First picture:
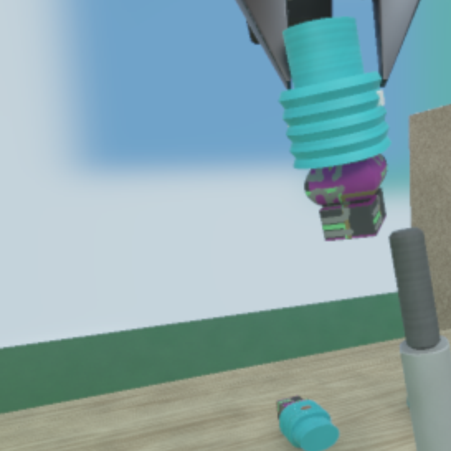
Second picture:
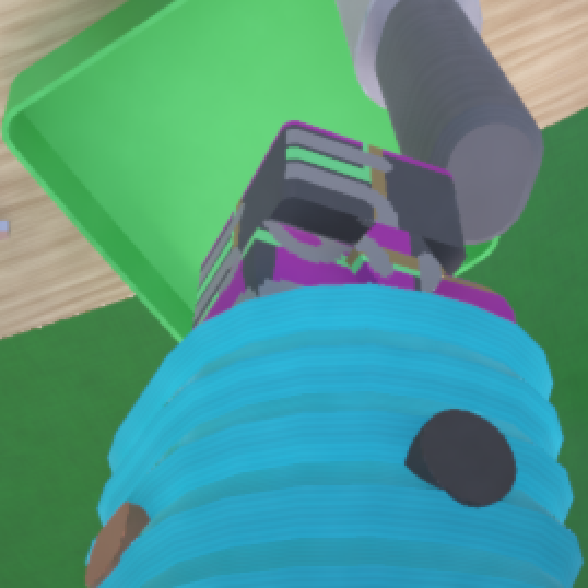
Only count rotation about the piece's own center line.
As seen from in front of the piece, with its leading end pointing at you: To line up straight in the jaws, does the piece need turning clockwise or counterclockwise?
clockwise
